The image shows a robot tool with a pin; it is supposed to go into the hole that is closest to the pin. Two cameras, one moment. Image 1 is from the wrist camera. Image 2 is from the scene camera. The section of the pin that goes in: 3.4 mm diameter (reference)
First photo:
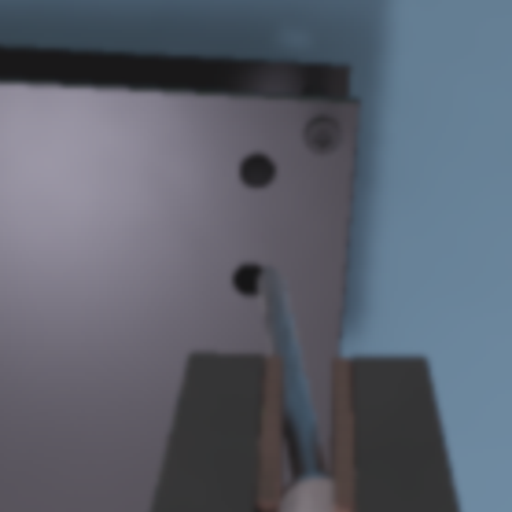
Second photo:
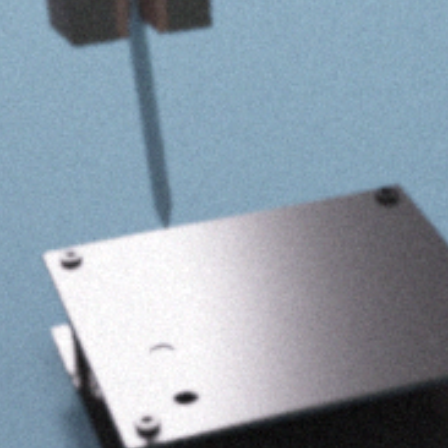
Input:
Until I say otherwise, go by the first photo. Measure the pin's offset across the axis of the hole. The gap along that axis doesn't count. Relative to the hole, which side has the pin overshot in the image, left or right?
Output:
Right

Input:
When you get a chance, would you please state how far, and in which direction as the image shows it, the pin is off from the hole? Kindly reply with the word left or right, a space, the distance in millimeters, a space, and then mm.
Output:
right 0.9 mm

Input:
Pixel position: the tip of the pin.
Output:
[268, 267]

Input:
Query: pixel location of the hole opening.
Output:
[257, 171]

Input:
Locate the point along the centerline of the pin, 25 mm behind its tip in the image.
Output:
[284, 351]

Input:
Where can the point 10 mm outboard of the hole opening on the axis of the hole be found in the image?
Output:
[258, 192]

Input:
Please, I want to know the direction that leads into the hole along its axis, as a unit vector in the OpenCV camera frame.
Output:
[-0.04, -0.23, 0.97]

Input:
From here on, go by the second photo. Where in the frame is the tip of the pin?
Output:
[166, 230]

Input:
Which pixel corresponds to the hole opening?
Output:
[185, 397]

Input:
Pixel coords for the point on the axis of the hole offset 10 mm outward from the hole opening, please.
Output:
[182, 356]

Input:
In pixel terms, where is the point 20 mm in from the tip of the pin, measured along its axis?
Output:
[152, 134]

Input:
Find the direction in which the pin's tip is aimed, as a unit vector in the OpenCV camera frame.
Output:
[0.10, 0.79, 0.61]

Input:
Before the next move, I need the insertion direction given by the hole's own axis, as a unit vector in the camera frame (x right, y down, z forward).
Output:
[0.05, 0.80, 0.59]

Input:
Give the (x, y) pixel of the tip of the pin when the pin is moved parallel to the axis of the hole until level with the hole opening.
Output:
[181, 398]

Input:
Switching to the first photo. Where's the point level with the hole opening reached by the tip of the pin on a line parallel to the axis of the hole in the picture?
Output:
[263, 171]
